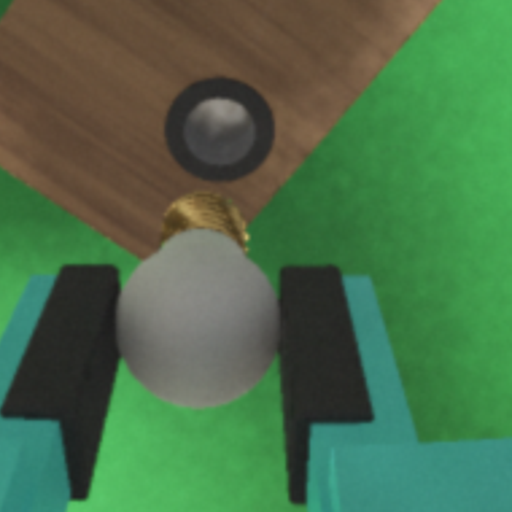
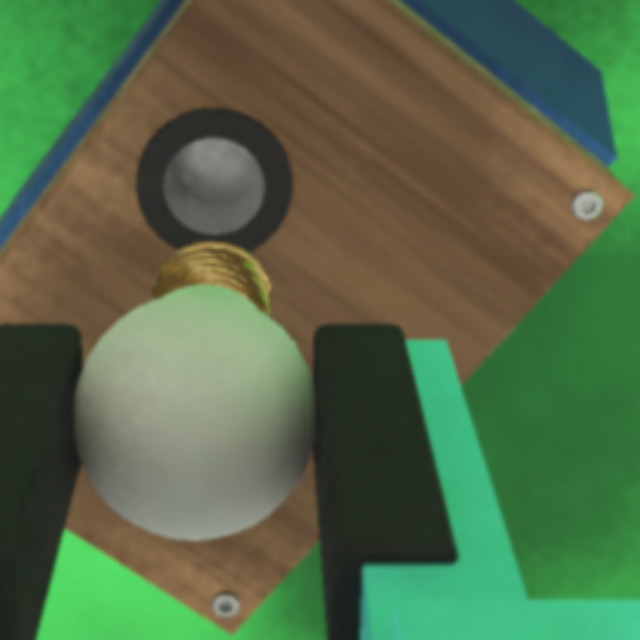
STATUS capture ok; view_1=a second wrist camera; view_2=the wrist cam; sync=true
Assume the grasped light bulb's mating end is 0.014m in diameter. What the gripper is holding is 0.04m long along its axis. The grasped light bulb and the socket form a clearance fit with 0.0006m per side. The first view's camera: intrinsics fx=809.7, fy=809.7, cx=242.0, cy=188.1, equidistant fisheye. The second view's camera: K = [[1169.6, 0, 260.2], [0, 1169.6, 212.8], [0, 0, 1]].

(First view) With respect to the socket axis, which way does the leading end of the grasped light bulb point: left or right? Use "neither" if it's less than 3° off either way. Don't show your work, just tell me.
neither
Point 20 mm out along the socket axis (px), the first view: [216, 168]
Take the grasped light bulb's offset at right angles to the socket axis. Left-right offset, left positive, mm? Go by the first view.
1 mm
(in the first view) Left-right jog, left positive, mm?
-1 mm
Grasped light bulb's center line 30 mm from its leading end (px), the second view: [194, 421]
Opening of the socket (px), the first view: [219, 132]
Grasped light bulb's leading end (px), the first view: [204, 227]
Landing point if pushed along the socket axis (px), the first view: [212, 134]
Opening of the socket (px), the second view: [214, 187]
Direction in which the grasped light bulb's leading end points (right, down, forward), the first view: [-0.01, -0.42, 0.91]
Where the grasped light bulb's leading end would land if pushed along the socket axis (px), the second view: [223, 183]
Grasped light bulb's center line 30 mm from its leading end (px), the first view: [197, 330]
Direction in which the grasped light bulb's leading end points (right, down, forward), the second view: [0.01, -0.32, 0.95]
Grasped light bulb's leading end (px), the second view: [212, 295]
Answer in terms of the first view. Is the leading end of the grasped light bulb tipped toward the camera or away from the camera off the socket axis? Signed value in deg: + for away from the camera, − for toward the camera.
0
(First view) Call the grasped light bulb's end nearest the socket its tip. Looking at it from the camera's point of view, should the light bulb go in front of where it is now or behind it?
front
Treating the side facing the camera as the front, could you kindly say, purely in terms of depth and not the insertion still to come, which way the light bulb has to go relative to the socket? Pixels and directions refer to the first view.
Toward the front
